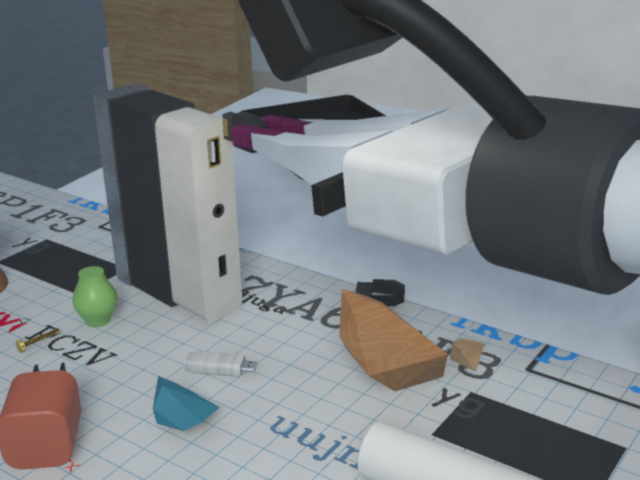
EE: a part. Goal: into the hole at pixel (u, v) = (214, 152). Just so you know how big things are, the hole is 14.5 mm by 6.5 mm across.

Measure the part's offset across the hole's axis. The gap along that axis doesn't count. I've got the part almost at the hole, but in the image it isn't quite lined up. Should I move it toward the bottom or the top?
bottom
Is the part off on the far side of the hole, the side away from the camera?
Yes
